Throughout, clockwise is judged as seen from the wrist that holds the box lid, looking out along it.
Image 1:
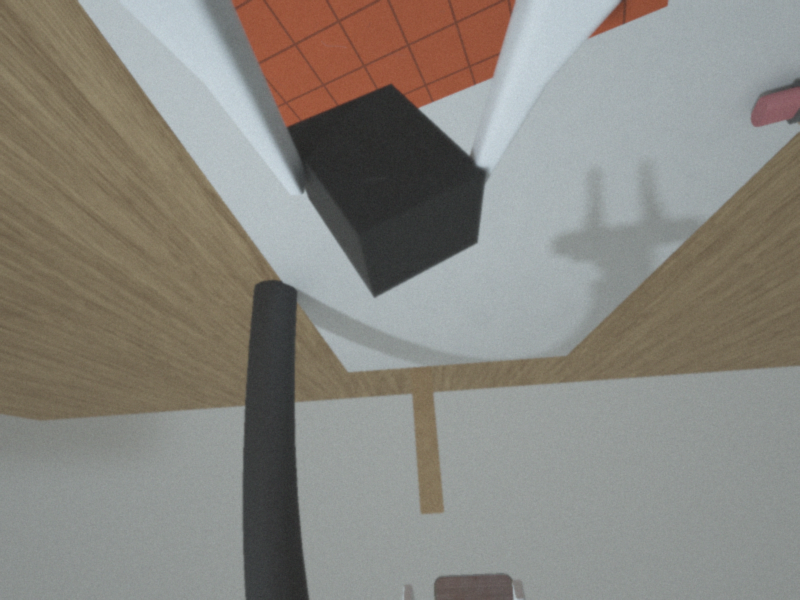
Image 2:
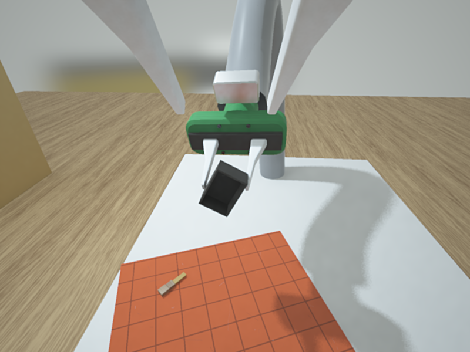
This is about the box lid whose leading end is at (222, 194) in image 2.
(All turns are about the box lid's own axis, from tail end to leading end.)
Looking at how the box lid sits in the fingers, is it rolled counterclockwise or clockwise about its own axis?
counterclockwise

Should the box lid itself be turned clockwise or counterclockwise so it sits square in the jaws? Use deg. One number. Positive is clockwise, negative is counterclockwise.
+30

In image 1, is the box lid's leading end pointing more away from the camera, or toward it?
away
